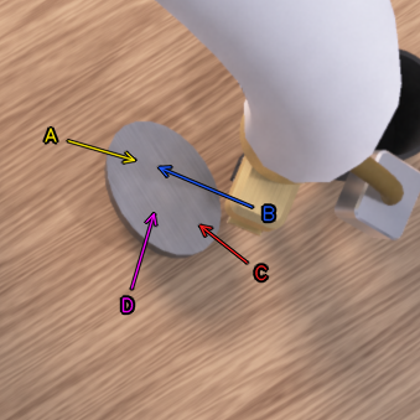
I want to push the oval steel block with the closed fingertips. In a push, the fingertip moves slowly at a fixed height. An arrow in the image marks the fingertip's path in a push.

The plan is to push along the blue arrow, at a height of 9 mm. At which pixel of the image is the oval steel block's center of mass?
(161, 190)

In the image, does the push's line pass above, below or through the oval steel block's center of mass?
Above it

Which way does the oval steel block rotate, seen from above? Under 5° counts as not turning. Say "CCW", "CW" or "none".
CCW
